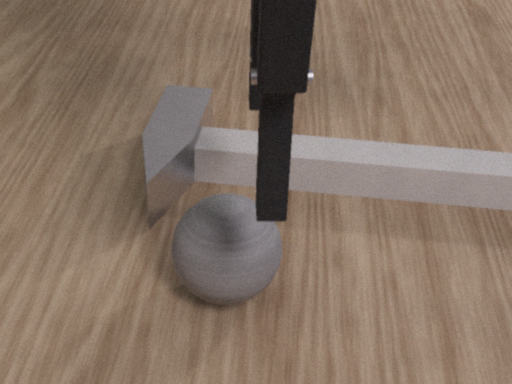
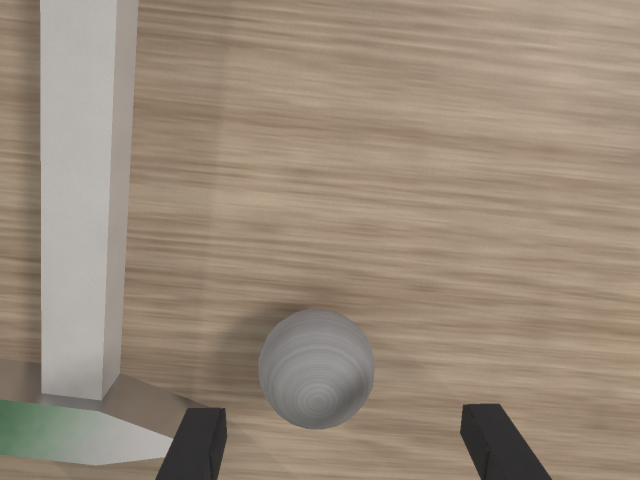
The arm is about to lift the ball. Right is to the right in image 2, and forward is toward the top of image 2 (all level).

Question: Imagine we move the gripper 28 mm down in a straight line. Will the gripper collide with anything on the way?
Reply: No.
